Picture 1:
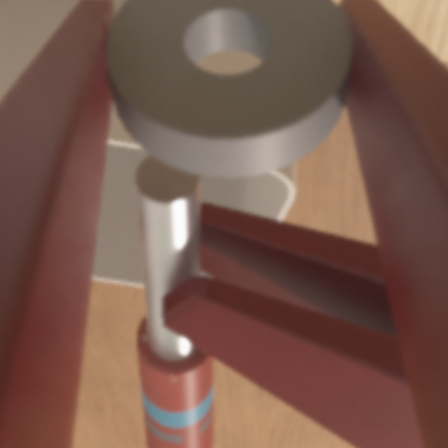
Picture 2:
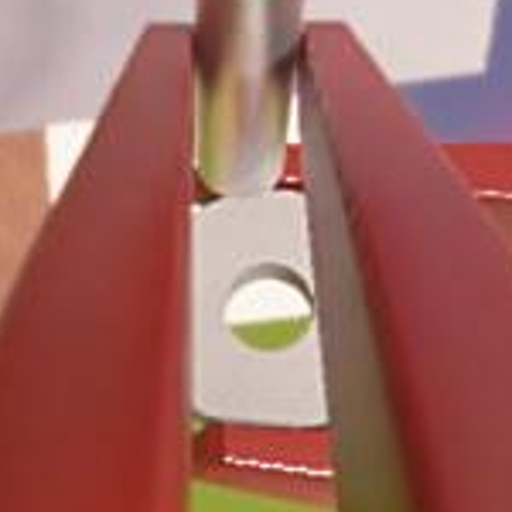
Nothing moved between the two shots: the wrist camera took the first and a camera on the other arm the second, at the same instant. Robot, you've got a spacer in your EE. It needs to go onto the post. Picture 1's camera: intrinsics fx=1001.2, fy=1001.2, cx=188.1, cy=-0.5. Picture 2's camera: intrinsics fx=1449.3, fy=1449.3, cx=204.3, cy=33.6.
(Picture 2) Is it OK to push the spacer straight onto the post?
Not yet. Swing the spacer's tail end 2° to the near side, pivoting on its leading end. Move the spacer 4.7 mm left and 8.1 mm to the far side. Then slide it straight on.

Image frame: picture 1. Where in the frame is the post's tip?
[167, 176]

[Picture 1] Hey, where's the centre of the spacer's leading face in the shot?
[229, 81]

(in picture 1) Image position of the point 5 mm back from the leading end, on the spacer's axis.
[228, 55]

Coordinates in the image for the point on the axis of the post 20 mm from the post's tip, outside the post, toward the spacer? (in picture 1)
[163, 86]

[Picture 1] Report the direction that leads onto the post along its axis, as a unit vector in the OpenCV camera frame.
[0.01, 0.72, 0.69]

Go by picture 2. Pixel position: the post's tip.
[240, 156]

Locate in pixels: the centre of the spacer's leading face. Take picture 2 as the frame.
[269, 306]

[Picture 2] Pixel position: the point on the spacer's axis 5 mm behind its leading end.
[268, 317]

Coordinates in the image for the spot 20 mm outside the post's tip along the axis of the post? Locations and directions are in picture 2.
[236, 223]

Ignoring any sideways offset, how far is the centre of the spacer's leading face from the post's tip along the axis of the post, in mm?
25.1 mm

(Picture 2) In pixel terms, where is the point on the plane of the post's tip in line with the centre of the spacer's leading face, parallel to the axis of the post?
[278, 233]

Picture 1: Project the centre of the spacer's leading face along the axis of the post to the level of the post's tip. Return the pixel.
[226, 197]

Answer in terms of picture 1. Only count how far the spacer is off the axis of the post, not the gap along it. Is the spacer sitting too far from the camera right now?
No

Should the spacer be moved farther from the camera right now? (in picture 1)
Yes
